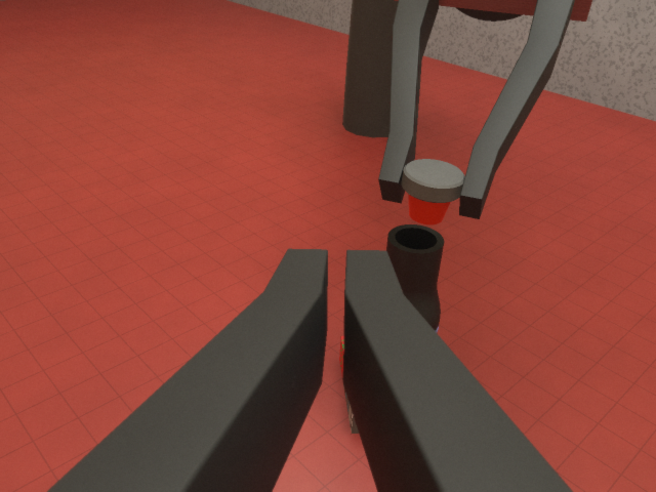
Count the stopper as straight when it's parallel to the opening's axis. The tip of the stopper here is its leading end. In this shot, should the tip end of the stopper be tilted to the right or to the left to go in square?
It should be tilted to the right.

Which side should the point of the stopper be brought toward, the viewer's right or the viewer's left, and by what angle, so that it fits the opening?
The viewer's right, 3°

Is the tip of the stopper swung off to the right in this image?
No.

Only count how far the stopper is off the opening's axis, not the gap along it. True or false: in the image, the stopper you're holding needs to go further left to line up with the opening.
True

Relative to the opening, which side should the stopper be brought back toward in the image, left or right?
Left
